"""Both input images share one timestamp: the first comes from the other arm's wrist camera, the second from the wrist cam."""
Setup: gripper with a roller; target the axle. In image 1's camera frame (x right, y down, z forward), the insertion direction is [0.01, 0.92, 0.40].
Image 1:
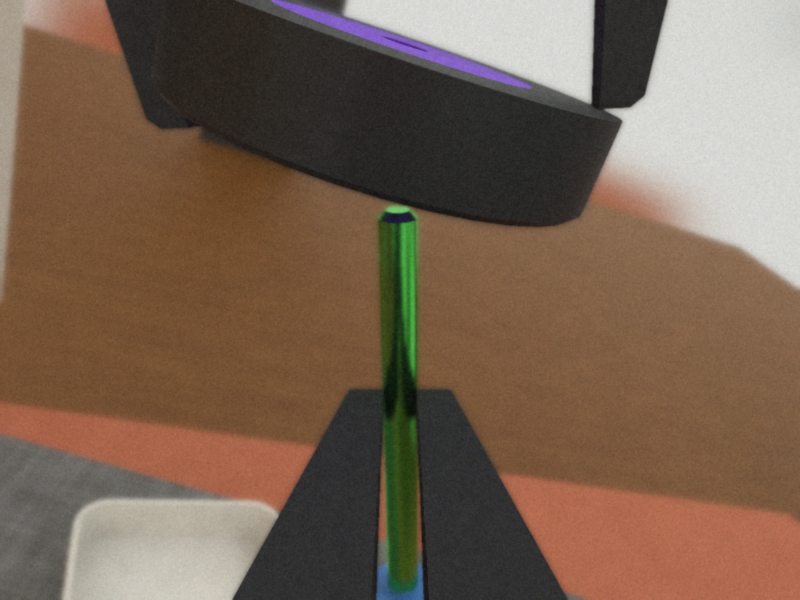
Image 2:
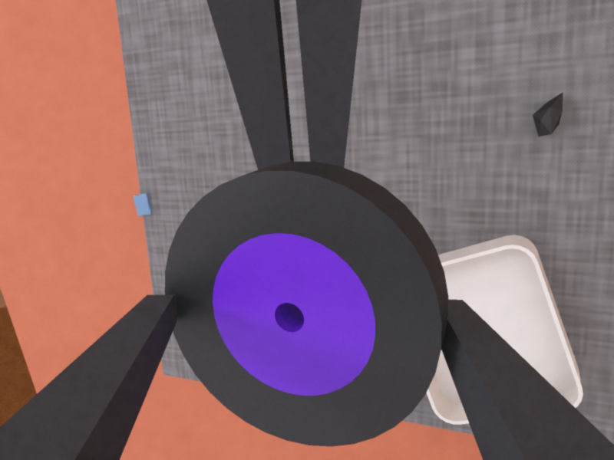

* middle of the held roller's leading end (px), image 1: (376, 140)
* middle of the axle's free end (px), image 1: (397, 209)
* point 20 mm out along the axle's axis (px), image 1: (395, 42)
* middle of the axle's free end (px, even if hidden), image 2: (303, 289)
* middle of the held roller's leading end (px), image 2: (311, 292)
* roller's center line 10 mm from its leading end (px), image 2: (291, 314)
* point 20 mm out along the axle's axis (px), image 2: (297, 334)
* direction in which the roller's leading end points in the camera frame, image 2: [0.36, -0.27, 0.90]
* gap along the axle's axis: 9.3 mm
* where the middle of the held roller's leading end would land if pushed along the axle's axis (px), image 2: (313, 275)
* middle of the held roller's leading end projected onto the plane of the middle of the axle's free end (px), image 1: (378, 216)

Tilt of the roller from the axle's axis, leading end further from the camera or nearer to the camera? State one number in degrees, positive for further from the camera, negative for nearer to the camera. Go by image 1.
1.2

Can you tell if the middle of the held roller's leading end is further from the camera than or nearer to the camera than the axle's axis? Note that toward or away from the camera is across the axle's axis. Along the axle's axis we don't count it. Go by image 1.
nearer

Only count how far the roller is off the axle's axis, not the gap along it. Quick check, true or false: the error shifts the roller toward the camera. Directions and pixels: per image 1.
True

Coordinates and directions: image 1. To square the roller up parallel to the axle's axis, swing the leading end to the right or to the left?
right

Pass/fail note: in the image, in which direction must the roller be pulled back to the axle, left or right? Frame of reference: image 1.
Right
